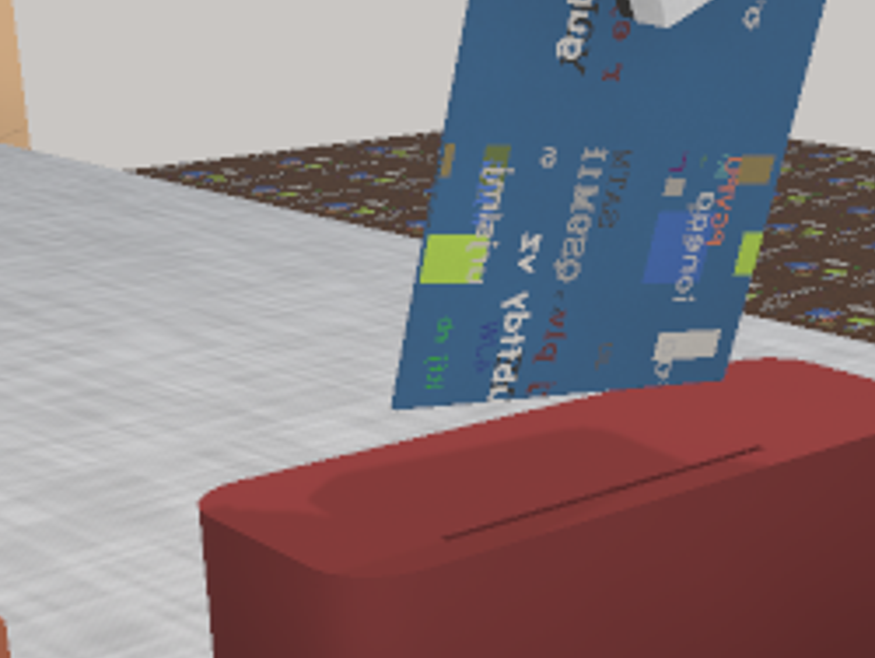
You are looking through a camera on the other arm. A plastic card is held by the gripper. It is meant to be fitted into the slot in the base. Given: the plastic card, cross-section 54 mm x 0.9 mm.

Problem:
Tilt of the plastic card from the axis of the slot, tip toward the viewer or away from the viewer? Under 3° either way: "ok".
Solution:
away
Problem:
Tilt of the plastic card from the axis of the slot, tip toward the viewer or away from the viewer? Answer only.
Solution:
away
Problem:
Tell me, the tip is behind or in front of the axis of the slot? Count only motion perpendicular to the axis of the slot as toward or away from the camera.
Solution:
in front
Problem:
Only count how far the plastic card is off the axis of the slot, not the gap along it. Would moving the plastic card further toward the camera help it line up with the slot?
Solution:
No
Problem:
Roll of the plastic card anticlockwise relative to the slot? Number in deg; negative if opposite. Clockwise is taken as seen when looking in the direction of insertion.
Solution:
1
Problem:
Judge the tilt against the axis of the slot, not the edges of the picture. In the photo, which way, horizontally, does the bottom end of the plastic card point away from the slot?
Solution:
Left
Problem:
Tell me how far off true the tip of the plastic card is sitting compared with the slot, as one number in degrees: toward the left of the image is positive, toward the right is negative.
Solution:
13°
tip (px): (571, 393)
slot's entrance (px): (615, 488)
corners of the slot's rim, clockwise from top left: (443, 535), (755, 445), (763, 448), (452, 538)
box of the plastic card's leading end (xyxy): [400, 379, 716, 410]
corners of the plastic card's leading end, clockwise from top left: (400, 407), (711, 379), (716, 381), (404, 410)
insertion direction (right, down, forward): [-0.03, 0.93, 0.37]
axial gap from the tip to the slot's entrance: 14.7 mm
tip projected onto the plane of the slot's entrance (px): (573, 503)
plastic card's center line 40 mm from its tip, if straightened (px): (565, 65)
